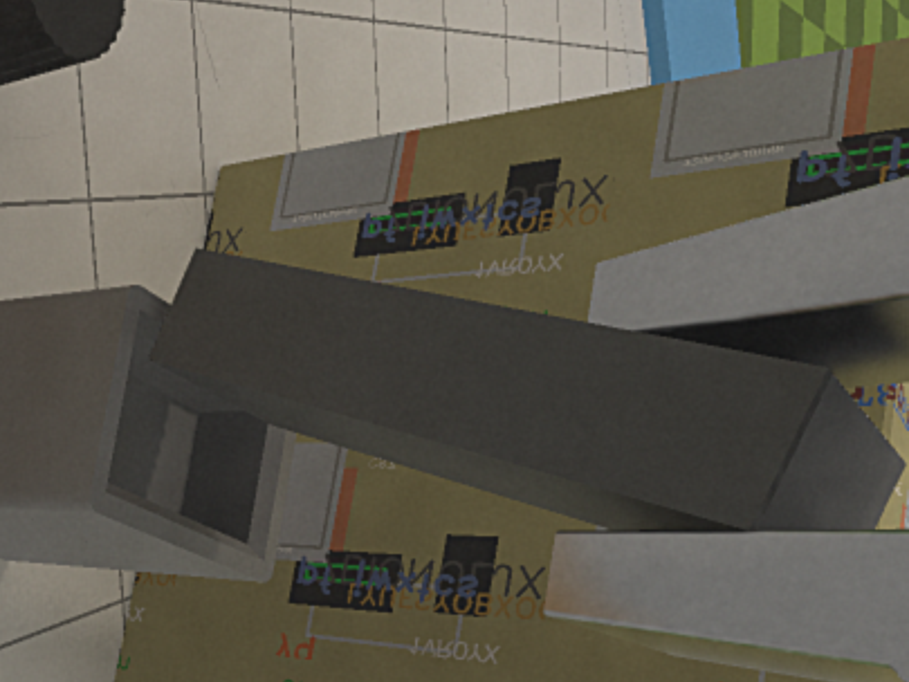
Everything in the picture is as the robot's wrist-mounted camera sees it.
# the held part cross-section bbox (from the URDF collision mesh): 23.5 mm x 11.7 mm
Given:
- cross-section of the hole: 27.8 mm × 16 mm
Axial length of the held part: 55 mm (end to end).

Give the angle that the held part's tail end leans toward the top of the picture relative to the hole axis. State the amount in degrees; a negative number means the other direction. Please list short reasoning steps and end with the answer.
Leading end at (234, 341)
50 mm back along its center line: (767, 476)
If it were straight, that would be at (825, 299)
The difference has a component of 175.3 px toward the bottom of the picture
At about 13.38 px/mm, that's 175.3 / 13.38 = 13.1 mm
Its tail end leans asin(13.1 / 50) = 15° that way, so its leading end points toward the top of the picture
So: -15
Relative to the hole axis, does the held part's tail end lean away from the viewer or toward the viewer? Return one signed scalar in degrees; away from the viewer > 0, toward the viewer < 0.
-6
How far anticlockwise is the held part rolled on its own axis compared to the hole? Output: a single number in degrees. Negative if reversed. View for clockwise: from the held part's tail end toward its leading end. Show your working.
Across its leading end, its midline runs from (211, 393) to (256, 288)
Matched to the hole, that would run from (211, 393) to (257, 289)
So it's rolled about 1° anticlockwise
So: 1
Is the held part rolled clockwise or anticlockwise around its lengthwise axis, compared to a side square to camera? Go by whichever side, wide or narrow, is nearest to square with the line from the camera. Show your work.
Across its leading end, its midline runs from (211, 393) to (256, 288)
Square to the camera, that would run from (217, 395) to (251, 286)
So it's rolled about 10° clockwise
So: clockwise
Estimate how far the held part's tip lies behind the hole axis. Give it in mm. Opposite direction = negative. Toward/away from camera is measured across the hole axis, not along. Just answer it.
0.0
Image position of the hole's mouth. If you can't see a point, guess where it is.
(205, 443)
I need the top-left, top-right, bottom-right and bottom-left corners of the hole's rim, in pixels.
(145, 328), (282, 410), (259, 545), (117, 481)
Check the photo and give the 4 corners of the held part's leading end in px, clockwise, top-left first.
(193, 247), (313, 325), (270, 425), (145, 358)
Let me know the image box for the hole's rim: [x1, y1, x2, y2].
[117, 328, 282, 545]
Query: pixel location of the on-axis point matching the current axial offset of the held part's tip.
(235, 443)
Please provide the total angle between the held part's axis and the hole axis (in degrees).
16°
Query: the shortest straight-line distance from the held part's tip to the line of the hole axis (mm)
10.6 mm
